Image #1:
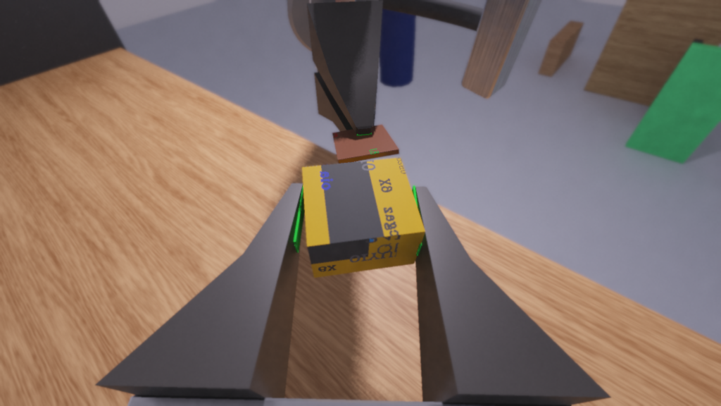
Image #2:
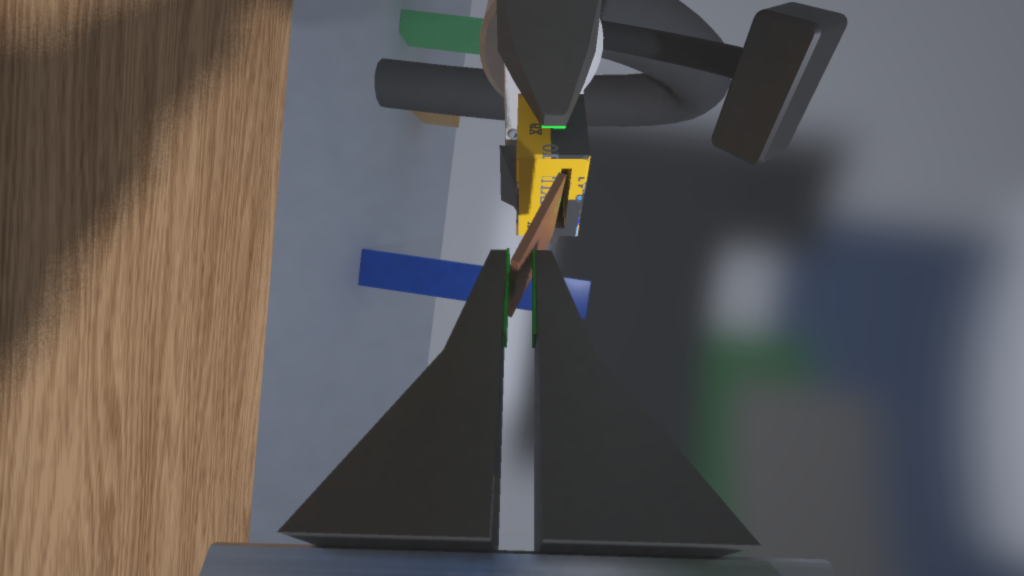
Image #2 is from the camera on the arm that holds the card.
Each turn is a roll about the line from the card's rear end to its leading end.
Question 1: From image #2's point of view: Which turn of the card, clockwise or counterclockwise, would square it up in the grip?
counterclockwise

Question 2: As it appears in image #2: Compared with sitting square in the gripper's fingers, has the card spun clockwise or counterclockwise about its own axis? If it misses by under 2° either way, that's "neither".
clockwise

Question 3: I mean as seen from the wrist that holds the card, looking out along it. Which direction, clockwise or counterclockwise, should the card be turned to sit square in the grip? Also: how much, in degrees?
counterclockwise, 5°
